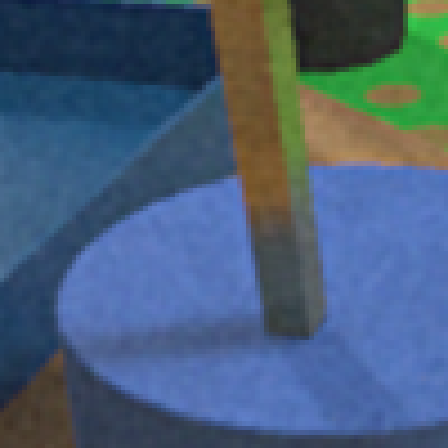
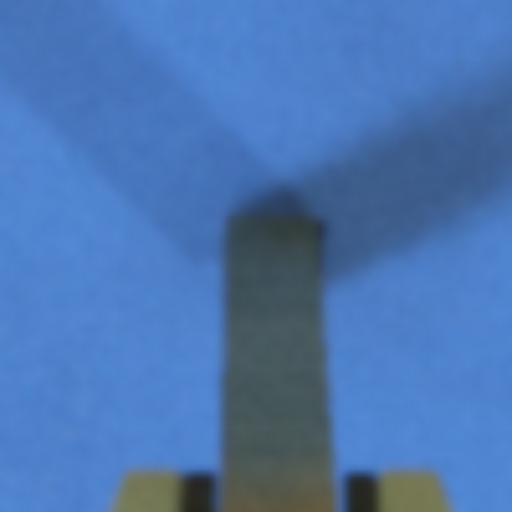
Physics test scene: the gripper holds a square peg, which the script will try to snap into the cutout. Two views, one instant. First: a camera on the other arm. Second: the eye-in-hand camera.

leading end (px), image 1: (297, 322)
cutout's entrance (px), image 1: (295, 324)
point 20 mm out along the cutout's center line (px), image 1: (291, 215)
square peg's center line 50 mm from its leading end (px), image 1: (256, 56)
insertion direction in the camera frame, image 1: [0.08, 0.80, 0.59]
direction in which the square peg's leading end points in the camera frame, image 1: [0.17, 0.68, 0.71]
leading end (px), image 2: (270, 257)
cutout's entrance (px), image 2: (277, 260)
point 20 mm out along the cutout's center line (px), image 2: (276, 382)
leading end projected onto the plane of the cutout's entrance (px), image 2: (270, 252)
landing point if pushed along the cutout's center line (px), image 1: (297, 327)
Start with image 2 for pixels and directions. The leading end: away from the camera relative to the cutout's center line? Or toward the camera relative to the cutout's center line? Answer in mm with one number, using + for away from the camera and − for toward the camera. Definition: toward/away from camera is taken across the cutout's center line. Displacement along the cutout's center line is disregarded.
-0.8
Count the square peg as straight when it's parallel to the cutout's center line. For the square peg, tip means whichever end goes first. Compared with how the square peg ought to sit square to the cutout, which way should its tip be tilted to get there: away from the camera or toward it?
Toward it
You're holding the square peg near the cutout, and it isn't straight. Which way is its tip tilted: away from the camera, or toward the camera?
away
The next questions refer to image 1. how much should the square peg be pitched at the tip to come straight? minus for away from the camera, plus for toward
+10°
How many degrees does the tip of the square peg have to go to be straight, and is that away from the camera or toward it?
10°, toward the camera
